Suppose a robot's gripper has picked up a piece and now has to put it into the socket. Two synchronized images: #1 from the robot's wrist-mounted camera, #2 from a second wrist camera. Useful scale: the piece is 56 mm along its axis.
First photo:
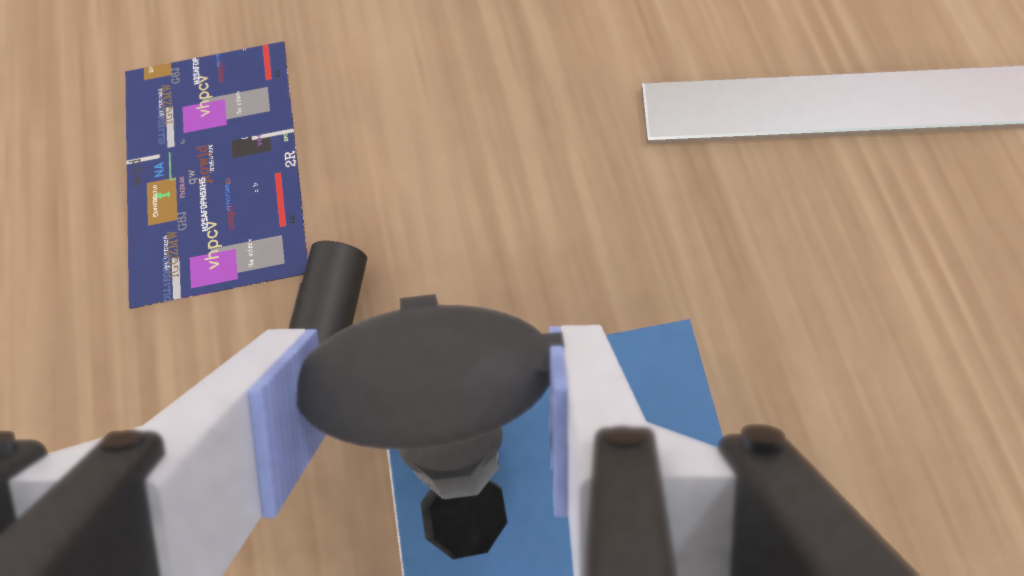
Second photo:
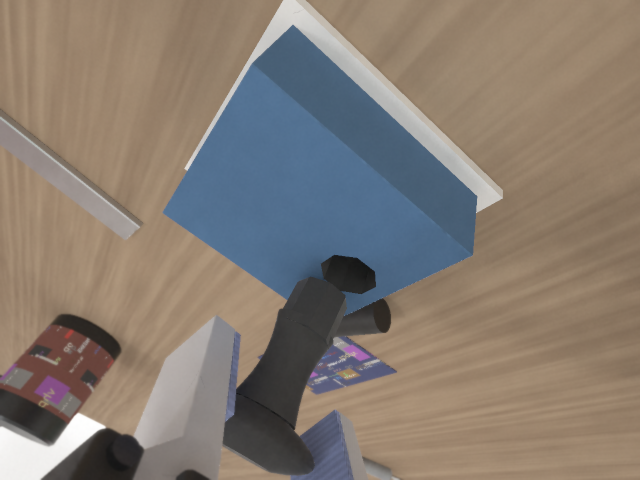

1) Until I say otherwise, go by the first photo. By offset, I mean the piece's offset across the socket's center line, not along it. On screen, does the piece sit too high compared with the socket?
Yes
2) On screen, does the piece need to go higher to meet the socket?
No
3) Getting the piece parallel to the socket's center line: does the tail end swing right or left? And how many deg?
right, 0.3°
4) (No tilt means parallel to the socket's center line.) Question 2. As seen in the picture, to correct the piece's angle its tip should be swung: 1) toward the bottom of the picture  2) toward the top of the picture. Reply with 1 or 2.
2
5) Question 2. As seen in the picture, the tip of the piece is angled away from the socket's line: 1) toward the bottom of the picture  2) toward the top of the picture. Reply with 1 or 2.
1
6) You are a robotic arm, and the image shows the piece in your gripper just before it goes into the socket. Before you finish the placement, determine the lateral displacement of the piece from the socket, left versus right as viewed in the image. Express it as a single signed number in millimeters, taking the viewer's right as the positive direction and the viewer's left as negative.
-1.2 mm
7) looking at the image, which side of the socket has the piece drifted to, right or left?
left
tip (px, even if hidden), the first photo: x=457, y=457
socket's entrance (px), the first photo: x=463, y=512
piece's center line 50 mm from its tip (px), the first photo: x=423, y=372
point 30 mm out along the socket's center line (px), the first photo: x=446, y=504
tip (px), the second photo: x=323, y=293
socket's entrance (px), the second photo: x=348, y=275
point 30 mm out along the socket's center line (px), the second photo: x=321, y=353
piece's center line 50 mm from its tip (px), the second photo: x=251, y=435
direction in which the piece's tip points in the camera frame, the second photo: [0.41, -0.73, 0.55]
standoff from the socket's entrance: 3.4 mm
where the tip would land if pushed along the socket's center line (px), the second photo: x=326, y=285
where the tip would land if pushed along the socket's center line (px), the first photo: x=459, y=459
